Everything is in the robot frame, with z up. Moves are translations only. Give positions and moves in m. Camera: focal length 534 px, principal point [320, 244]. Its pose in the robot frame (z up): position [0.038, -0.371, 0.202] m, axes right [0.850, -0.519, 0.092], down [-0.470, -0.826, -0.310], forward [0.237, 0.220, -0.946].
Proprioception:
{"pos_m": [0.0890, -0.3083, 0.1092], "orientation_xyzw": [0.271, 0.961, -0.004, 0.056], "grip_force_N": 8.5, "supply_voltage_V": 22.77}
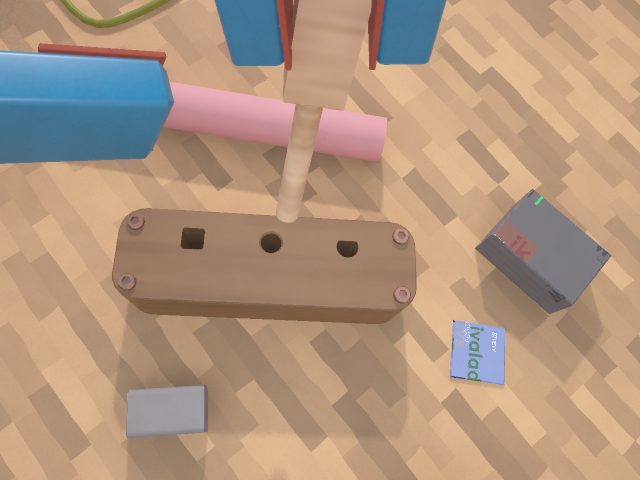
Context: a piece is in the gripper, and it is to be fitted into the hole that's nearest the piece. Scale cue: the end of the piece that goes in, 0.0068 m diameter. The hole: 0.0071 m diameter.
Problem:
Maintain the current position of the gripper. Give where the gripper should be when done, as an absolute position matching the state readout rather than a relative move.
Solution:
[0.0890, -0.3083, 0.1092]

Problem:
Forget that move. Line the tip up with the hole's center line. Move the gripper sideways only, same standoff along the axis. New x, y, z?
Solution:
[0.0845, -0.3068, 0.1092]
